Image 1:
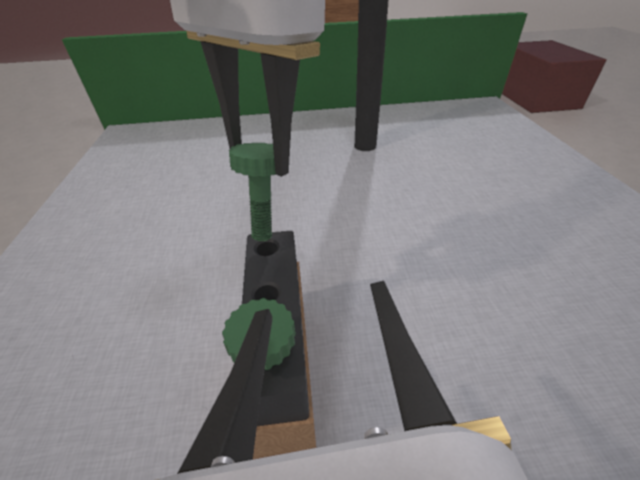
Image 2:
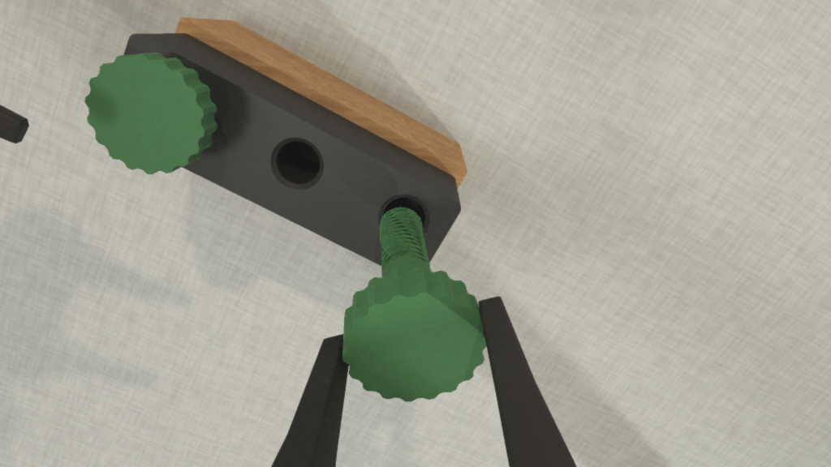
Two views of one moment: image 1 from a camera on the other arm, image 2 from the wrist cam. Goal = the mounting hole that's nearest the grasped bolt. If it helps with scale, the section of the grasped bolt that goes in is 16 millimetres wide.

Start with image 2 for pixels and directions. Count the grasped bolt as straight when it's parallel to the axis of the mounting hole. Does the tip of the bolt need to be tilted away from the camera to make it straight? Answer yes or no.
yes
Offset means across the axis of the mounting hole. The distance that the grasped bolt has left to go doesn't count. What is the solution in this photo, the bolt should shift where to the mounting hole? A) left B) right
B
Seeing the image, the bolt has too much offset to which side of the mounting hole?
The left
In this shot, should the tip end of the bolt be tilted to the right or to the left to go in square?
It should be tilted to the right.
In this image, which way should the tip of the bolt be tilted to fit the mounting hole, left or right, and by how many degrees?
Right, 7 degrees
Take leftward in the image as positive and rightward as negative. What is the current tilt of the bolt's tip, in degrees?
7°
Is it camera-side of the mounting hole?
Yes.
